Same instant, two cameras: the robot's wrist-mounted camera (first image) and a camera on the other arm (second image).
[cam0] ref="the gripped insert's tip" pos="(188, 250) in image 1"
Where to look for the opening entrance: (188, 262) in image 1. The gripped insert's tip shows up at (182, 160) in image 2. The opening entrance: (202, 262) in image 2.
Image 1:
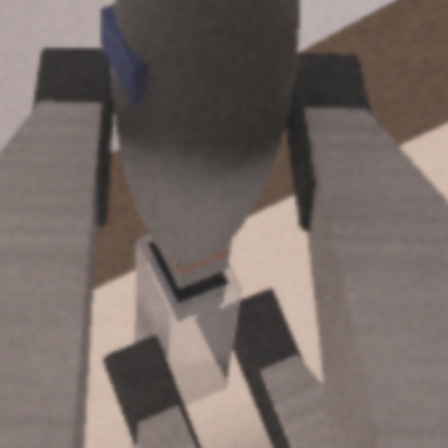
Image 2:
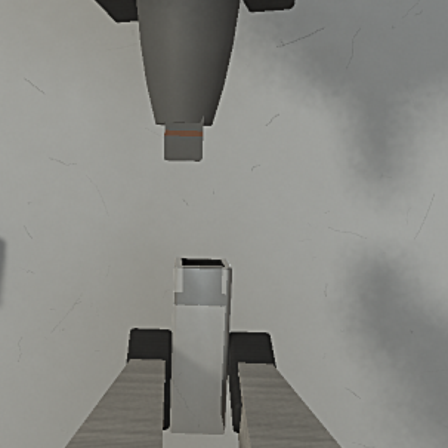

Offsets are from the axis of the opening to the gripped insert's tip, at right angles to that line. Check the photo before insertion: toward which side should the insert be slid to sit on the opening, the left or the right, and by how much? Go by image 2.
The right, 4.9 mm
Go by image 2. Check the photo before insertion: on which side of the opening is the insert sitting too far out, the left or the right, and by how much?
The left, 4.9 mm
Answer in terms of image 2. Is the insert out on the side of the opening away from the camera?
No
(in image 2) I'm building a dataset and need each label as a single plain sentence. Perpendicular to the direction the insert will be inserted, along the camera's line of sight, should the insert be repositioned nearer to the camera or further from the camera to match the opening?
It should be repositioned further from the camera.
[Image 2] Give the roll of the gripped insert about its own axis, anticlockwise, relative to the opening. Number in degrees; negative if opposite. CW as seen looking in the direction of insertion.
0
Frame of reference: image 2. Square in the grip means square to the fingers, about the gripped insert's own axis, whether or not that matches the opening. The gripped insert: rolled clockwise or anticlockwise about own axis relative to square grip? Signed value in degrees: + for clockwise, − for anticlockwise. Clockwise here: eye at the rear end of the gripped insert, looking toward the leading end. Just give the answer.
-25
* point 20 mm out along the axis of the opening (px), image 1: (193, 194)
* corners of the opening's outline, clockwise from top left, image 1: (150, 244), (196, 226), (226, 281), (179, 300)
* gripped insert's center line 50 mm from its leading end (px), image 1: (206, 19)
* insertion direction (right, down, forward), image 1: [0.00, 0.67, 0.74]
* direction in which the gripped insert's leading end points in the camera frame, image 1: [-0.01, 0.67, 0.74]
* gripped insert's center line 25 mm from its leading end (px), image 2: (187, 30)
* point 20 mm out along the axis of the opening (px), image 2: (205, 169)
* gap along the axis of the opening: 2.16 cm
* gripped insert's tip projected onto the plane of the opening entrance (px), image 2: (179, 267)
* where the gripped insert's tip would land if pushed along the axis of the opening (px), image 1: (182, 322)
